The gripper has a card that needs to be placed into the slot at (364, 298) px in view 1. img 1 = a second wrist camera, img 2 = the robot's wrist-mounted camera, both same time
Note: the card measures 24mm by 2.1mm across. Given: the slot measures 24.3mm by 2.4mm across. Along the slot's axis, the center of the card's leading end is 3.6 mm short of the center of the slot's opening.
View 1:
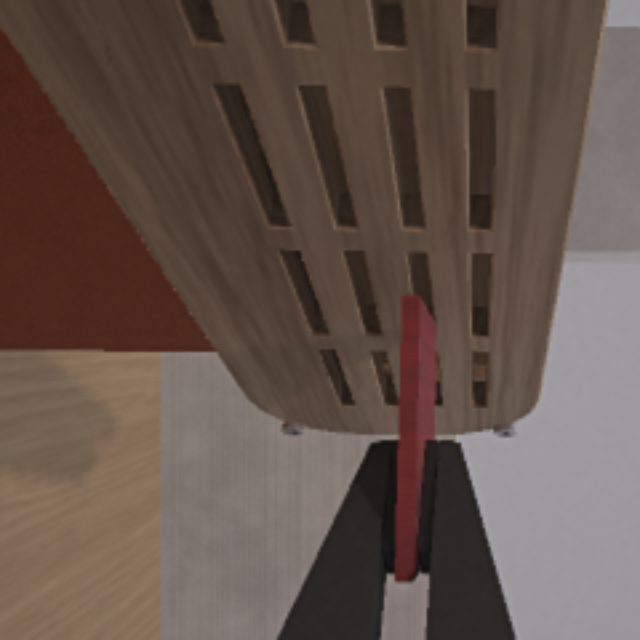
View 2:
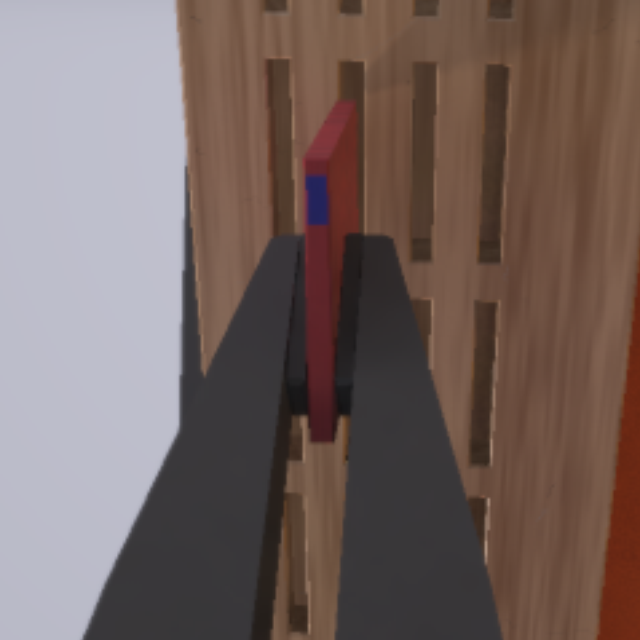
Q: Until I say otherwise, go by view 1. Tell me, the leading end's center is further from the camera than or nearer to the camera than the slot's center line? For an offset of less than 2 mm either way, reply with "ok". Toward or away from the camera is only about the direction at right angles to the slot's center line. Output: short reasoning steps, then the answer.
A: View 1: leading end at (421, 311), slot at (364, 298)
View 2: leading end at (348, 211), slot at (423, 166)
Let g be the gap along the axis, d the offset away from view 1's camera, and s the offset to the right in view 1
s ≈ 7.4 mm
In view 1 it looks 1.1 mm out along the axis: 0.89 g + 0.45 d - 0.02 s = 1.1
In view 2 it looks 5.2 mm out along the axis: 0.48 g - 0.87 d - 0.08 s = 5.2
Solving: g = 3.7 mm, d = -4.6 mm
=> nearer
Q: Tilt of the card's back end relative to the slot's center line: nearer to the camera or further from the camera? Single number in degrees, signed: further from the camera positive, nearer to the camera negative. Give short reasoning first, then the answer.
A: If it were straight, the card would be seen about 64° from end-on
It's seen about 81° from end-on
Its back end leans 81 - 64 = 17° further from the camera, so its leading end points nearer to the camera
=> 17
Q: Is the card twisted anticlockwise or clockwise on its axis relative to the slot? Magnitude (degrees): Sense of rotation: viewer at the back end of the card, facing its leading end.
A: 2 degrees anticlockwise
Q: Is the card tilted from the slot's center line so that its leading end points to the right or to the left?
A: left
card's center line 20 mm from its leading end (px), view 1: (417, 470)
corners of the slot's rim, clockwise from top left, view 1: (342, 251), (362, 252), (382, 336), (365, 336)
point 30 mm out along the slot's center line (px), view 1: (348, 523)
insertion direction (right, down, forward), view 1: [0.00, -0.91, 0.41]
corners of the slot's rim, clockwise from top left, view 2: (413, 63), (437, 64), (432, 262), (410, 261)
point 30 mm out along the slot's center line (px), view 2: (415, 333)
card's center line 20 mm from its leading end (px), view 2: (331, 263)
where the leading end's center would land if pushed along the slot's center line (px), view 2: (351, 194)
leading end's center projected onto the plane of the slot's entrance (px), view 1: (422, 285)
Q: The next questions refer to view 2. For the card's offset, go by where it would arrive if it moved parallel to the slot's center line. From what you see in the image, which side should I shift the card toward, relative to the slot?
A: The right
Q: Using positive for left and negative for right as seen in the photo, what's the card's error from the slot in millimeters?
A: +7.5 mm
